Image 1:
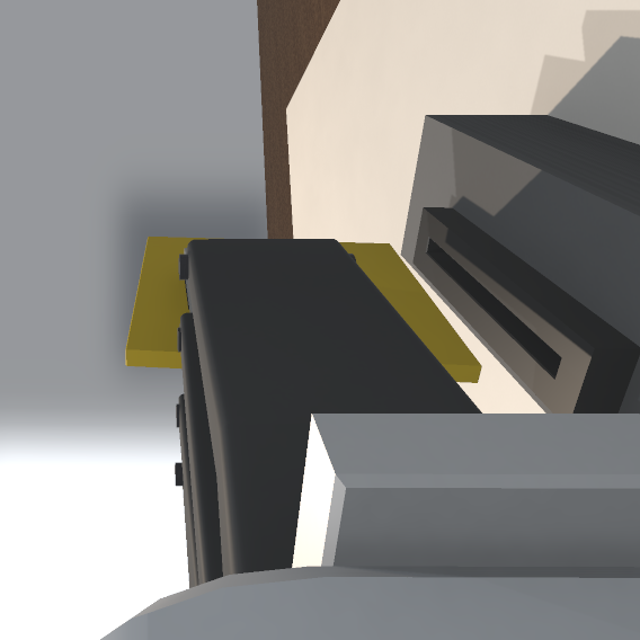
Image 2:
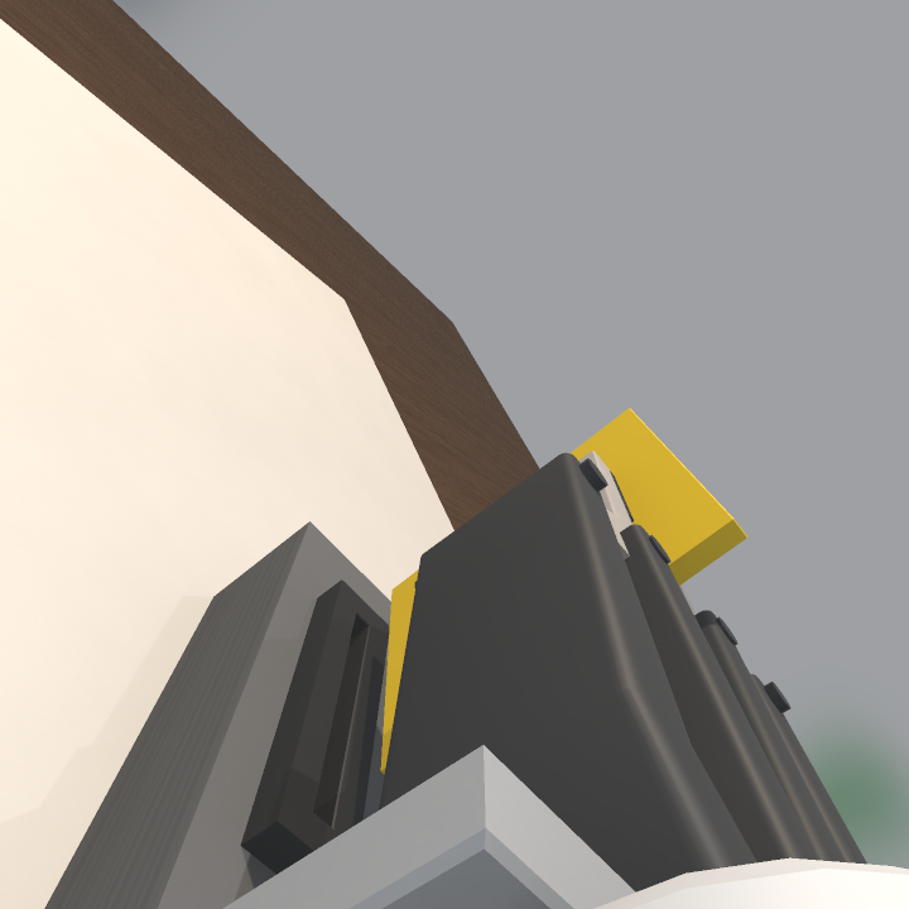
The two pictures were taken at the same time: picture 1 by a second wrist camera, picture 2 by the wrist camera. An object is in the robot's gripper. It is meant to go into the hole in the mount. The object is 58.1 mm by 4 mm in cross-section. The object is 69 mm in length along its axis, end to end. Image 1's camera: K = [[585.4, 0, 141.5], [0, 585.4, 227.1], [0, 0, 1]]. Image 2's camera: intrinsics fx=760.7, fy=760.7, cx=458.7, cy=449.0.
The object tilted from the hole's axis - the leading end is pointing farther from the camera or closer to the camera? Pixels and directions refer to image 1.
Closer

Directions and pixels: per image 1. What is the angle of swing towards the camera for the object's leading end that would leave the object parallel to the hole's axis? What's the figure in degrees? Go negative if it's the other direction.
-3

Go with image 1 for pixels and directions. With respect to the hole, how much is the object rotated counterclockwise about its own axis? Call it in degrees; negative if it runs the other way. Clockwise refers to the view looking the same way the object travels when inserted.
0

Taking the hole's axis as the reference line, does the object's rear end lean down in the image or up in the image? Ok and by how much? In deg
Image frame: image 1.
Up, 2 degrees

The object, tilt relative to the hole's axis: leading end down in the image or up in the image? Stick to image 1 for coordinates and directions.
Down

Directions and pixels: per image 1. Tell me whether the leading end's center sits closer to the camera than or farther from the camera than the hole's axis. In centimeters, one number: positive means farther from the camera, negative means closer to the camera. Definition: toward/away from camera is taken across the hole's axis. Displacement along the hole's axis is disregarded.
-0.12

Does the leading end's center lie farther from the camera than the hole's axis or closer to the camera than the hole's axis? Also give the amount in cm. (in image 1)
Closer, 0.12 cm
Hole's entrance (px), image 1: (479, 294)
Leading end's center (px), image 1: (426, 300)
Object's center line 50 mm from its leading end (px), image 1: (214, 292)
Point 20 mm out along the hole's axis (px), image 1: (395, 294)
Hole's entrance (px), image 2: (346, 701)
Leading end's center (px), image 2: (393, 670)
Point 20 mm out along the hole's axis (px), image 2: (421, 649)
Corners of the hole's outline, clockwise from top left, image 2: (356, 612), (369, 625), (332, 826), (314, 811)
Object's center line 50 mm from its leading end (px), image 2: (595, 520)
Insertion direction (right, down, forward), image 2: [-0.77, 0.59, 0.23]
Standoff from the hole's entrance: 1.34 cm
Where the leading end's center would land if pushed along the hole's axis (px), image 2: (343, 705)
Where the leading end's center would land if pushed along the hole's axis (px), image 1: (483, 300)
